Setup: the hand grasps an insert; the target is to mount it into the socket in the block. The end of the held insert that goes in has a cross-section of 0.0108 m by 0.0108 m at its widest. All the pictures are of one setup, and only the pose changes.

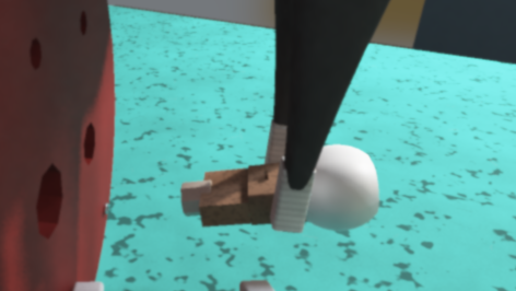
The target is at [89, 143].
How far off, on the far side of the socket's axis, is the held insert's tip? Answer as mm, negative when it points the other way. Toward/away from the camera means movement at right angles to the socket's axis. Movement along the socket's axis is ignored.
+22
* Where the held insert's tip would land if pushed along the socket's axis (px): [102, 192]
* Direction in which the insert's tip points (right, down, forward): [-0.96, 0.09, 0.26]

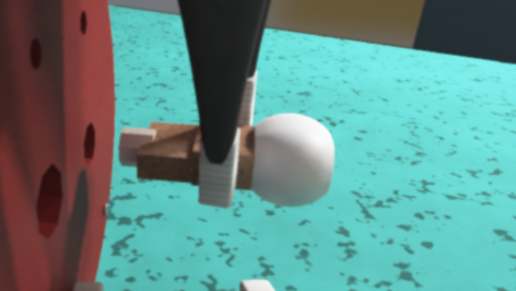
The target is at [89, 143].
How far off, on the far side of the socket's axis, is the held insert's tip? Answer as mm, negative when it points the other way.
0
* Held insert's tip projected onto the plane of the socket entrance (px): [89, 144]
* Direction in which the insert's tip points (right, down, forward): [-0.98, -0.09, 0.17]

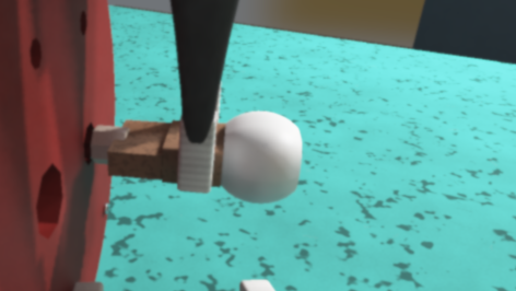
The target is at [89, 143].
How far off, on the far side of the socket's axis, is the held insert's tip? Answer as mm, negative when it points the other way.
0
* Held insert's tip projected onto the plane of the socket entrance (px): [89, 143]
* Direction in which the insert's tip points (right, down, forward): [-0.98, -0.09, 0.16]

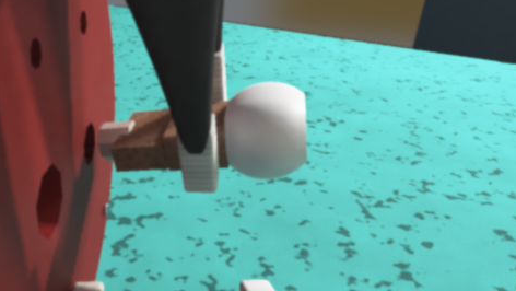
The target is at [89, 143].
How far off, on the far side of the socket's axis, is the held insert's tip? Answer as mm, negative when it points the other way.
+3
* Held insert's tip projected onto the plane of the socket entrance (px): [92, 141]
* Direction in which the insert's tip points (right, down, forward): [-0.95, 0.04, 0.31]
